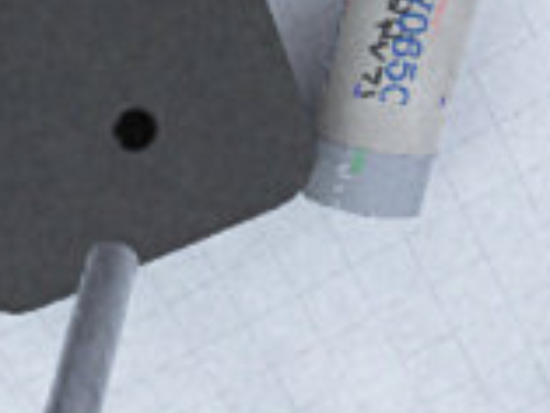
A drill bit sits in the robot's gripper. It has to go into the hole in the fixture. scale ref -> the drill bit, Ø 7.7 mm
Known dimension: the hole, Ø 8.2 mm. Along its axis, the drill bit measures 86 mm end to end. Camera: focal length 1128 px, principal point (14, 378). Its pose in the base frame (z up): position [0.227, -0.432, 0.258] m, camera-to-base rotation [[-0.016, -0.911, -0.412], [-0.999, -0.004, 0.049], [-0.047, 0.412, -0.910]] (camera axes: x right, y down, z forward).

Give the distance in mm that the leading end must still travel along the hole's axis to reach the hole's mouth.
Can't tell exactly from nearly end-on: roughly 53 to 78 mm. A side view would help.
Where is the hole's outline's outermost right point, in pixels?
(156, 130)
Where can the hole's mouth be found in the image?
(135, 130)
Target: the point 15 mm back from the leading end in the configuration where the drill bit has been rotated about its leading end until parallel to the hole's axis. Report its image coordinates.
(117, 290)
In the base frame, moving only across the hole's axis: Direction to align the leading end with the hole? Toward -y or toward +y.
-y
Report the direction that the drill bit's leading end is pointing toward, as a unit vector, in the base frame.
[0.42, -0.20, -0.88]
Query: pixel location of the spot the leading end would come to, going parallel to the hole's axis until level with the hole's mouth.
(103, 155)
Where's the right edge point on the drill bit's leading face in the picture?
(134, 259)
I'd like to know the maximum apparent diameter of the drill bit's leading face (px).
41
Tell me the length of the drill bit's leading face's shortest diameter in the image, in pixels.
29
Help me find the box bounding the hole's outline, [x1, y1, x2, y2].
[115, 110, 156, 150]
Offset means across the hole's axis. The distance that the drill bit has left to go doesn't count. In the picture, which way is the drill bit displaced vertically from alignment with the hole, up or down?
Down
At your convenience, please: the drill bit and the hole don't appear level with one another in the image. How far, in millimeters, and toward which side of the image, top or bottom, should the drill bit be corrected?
Toward the top, 5.2 mm
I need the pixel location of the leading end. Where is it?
(114, 256)
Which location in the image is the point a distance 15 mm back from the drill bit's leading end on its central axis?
(94, 328)
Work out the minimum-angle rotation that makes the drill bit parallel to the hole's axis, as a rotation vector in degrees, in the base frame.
[12, 25, 0]
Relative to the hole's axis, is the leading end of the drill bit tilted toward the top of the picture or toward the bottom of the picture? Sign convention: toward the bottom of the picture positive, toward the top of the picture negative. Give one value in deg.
-25
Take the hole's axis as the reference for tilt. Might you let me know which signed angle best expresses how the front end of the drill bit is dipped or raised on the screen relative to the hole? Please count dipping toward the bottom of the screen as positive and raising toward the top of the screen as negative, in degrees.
-25°
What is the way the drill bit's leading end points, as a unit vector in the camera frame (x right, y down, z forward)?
[0.24, -0.75, 0.62]
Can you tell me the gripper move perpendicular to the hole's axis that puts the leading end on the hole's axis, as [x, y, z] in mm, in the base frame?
[5.1, -6.5, 0.0]
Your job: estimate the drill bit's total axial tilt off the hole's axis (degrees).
28
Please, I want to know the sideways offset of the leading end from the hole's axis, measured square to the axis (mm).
8.3
